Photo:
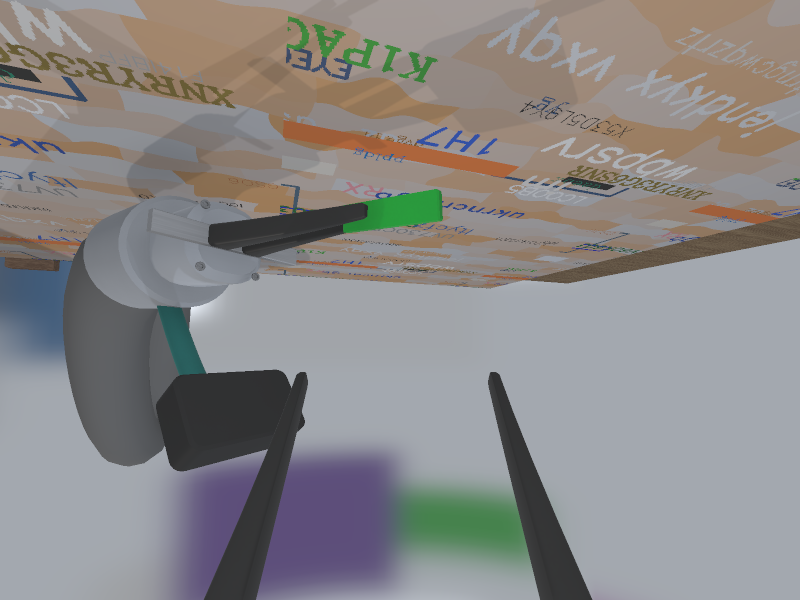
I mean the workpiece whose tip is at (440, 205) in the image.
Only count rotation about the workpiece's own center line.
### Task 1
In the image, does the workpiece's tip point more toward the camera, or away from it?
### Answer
toward

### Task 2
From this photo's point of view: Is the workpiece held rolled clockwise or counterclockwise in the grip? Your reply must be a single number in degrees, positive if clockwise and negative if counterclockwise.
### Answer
-12

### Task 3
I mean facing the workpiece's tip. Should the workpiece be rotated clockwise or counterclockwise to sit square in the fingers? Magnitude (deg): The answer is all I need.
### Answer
12 degrees clockwise
